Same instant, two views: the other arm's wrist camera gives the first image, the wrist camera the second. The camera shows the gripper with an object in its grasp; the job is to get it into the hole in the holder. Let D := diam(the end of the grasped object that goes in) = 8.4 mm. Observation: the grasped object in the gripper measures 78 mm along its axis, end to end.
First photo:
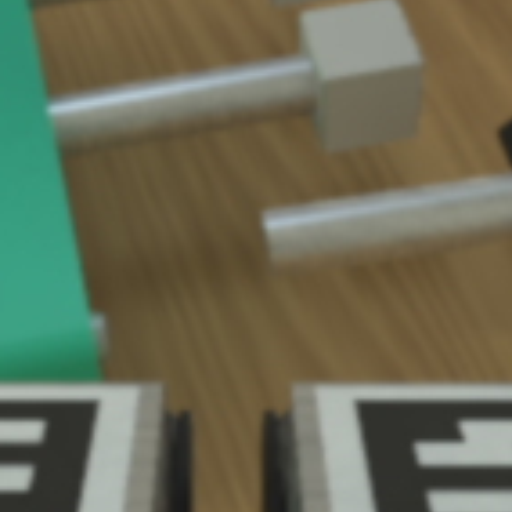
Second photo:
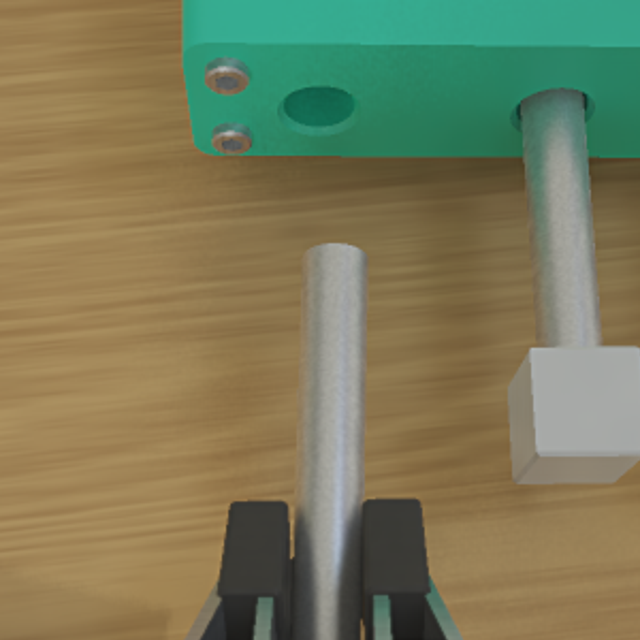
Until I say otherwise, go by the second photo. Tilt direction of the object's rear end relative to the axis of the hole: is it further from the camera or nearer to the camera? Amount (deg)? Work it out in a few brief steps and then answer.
Leading end at [335, 259]
30 mm back along its center line: [329, 485]
If it were straight, that would be at [341, 486]
The difference has a component of 0.8 px nearer to the camera
At about 2.08 px/mm, that's 0.8 / 2.08 = 0.4 mm
Its rear end leans asin(0.4 / 30) = 1° that way, so its leading end points further from the camera
So: nearer, 1 deg
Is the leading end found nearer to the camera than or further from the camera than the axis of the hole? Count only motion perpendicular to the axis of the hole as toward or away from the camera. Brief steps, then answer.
The second photo: leading end at [335, 259], hole at [319, 112]
The first photo: leading end at [265, 244], hole at [85, 306]
Let g be the gap along the axis, d the offset away from the second photo's camera, and s the offset to the right in the second photo
s ≈ 1.6 mm
In the second photo it looks 17.6 mm out along the axis: 0.84 g + 0.55 d = 17.6
In the first photo it looks 23.4 mm out along the axis: 1.0 g - 0.01 d - 0.01 s = 23.4
Solving: g = 23.4 mm, d = -3.7 mm
So: nearer
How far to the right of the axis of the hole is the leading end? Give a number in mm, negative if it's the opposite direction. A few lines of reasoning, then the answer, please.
Leading end at [335, 259], hole at [319, 112]
Gap along the axis ≈ 23.4 mm
Pushed straight in, it lands at [331, 96]
Its miss has a component of 12.0 px to the right
Scale that way ≈ 7.47 px/mm
Offset = 12.0 / 7.47 = 1.6 mm
So: 1.6
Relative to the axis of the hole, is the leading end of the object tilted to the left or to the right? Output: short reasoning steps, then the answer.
Leading end at [335, 259]
30 mm back along its center line: [329, 485]
If it were straight, that would be at [341, 486]
The difference has a component of 11.3 px to the left
At about 8.2 px/mm, that's 11.3 / 8.2 = 1.4 mm
Its rear end leans asin(1.4 / 30) = 3° that way, so its leading end points to the right
So: right
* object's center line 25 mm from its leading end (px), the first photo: [462, 214]
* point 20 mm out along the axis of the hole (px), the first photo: [242, 276]
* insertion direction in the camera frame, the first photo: [-0.98, 0.18, -0.10]
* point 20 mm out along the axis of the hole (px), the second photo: [322, 248]
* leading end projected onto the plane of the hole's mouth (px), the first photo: [80, 279]
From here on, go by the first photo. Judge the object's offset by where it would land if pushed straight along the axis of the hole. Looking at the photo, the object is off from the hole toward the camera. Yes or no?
Yes
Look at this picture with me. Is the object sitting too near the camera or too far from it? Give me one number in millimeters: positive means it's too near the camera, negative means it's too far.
+1.8 mm
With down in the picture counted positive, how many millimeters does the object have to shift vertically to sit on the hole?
3.4 mm
